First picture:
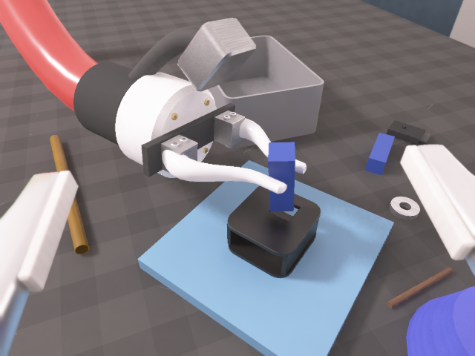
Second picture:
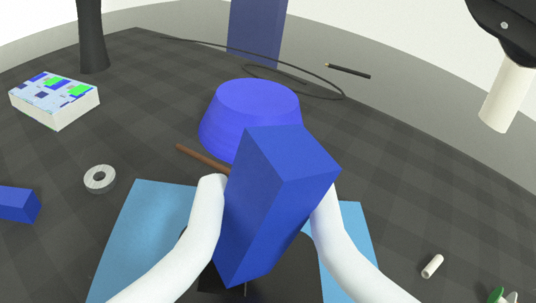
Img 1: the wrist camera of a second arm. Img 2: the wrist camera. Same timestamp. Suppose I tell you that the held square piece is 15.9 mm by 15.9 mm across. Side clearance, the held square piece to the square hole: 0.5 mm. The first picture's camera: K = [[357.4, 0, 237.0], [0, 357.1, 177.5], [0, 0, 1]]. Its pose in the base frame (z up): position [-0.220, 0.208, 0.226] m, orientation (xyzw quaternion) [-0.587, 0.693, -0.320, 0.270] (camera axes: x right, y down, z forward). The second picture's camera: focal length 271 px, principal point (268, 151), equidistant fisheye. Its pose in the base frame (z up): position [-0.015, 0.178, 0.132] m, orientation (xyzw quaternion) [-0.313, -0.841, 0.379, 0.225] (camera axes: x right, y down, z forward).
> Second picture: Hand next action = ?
Swing the held square piece's upper end 10 degrees left, pivoting on its tip. Turn it 30 degrees clockwise, as seen from its upper end. Move the held square piece 5.0 mm left. Then push it straight in.
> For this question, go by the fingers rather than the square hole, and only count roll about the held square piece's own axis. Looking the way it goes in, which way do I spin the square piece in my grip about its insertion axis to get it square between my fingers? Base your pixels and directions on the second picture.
Clockwise
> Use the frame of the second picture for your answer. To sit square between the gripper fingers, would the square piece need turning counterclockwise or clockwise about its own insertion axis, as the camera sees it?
Clockwise
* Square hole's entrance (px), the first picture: (284, 209)
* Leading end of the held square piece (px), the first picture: (281, 202)
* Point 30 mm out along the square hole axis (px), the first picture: (288, 177)
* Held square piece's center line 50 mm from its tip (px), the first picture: (281, 151)
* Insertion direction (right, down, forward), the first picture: [0.00, 0.76, 0.65]
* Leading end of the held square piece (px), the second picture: (237, 261)
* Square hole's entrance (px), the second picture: (222, 272)
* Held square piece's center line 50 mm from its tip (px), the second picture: (294, 148)
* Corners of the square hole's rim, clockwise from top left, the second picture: (203, 251), (246, 255), (244, 295), (196, 290)
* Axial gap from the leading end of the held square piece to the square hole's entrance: 10.9 mm
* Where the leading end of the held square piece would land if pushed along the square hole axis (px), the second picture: (236, 274)
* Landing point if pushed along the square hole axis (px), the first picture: (280, 212)
